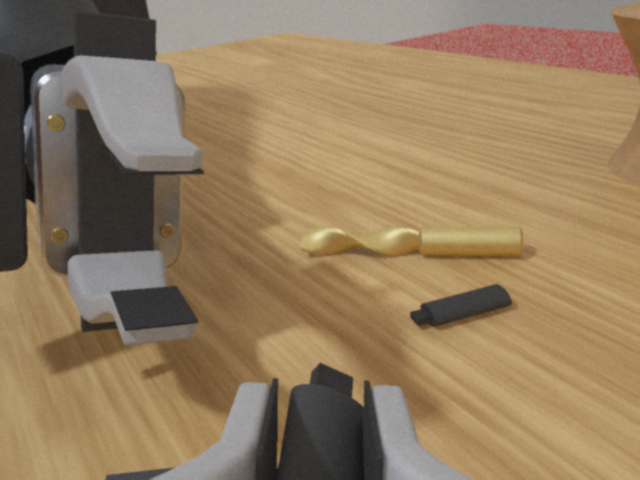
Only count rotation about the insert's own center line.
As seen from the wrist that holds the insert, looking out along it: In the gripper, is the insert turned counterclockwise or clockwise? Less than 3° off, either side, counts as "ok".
clockwise
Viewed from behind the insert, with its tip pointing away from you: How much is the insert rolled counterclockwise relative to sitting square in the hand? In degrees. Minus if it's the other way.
-29
